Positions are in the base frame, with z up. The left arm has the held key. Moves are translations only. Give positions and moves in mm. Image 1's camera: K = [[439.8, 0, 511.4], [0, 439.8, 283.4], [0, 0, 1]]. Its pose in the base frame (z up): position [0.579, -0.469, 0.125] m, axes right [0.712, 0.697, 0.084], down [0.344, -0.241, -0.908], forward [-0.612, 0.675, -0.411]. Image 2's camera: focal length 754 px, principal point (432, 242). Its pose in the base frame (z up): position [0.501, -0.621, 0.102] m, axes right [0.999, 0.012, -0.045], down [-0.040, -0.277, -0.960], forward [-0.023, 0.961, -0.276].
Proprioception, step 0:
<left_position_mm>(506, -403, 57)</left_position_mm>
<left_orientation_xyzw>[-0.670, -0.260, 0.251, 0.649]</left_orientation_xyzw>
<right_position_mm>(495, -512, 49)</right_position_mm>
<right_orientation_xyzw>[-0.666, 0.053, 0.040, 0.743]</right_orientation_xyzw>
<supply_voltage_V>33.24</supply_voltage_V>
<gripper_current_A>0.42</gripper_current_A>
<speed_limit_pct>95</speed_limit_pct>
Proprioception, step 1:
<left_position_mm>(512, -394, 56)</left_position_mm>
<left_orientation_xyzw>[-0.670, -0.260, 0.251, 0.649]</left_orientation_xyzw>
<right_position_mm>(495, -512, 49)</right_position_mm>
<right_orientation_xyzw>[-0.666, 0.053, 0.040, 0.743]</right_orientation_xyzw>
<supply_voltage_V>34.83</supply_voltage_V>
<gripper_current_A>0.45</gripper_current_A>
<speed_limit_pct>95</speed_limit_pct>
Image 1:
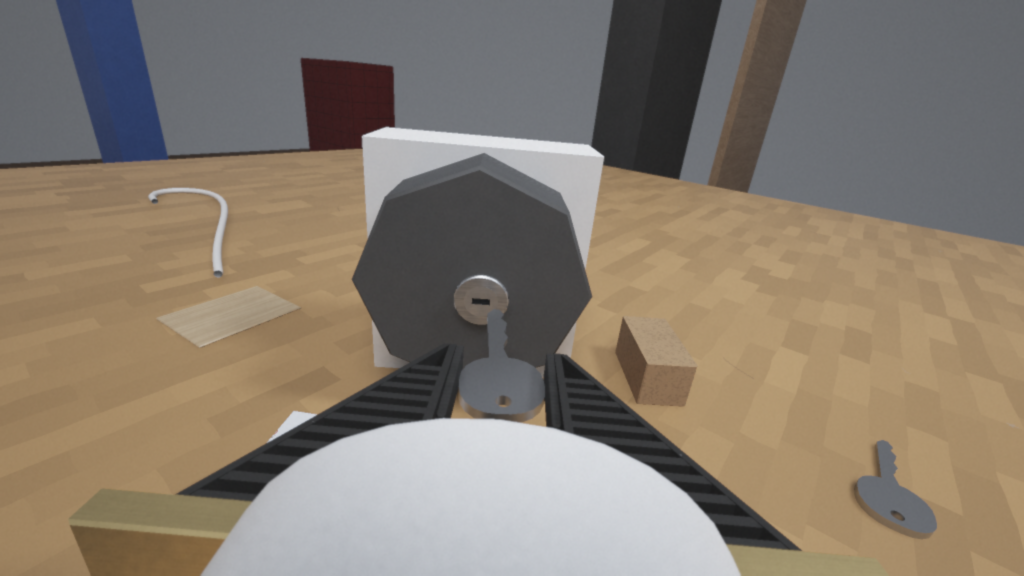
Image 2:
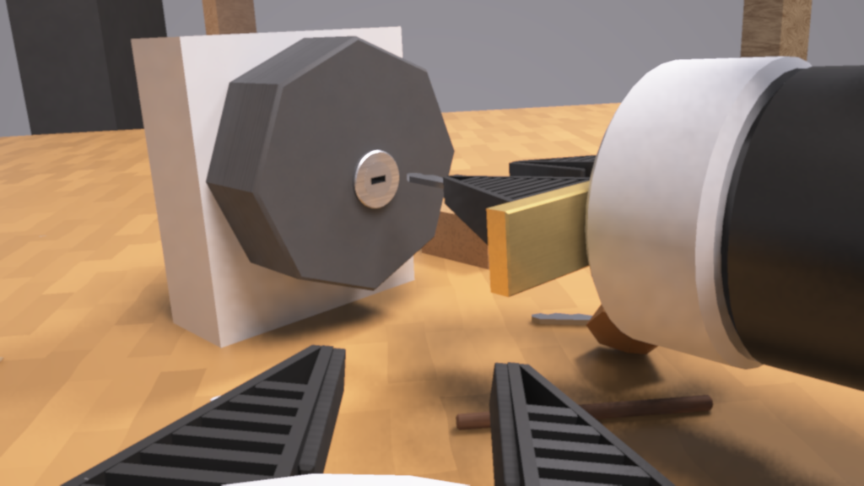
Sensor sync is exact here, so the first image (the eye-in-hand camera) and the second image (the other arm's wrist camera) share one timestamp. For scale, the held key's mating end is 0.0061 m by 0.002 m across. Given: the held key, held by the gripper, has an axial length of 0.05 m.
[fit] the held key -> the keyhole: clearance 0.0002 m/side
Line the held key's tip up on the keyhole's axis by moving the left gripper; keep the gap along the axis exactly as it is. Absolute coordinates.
(508, -398, 55)
